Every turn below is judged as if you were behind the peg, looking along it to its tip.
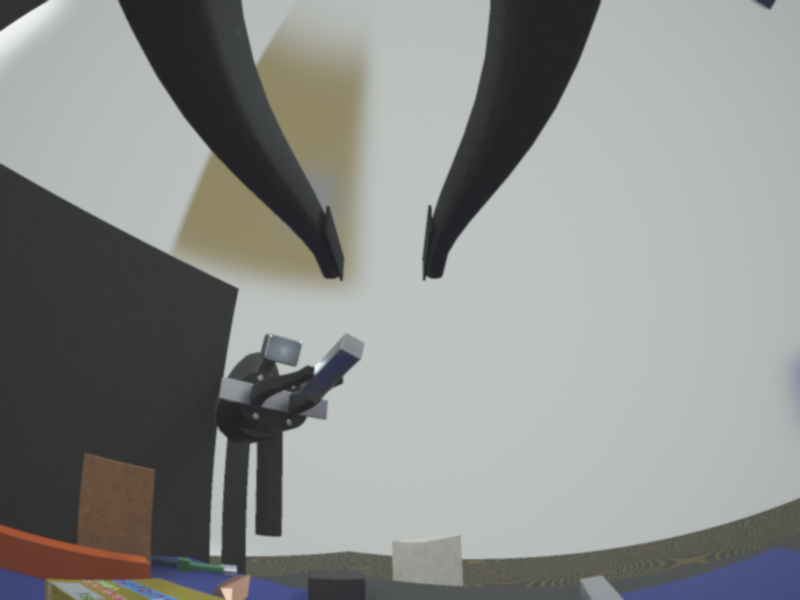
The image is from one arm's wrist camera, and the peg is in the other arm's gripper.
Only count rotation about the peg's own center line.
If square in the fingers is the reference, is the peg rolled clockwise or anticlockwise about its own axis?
Anticlockwise
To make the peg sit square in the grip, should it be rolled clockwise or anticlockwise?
Clockwise
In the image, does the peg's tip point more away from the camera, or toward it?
Toward
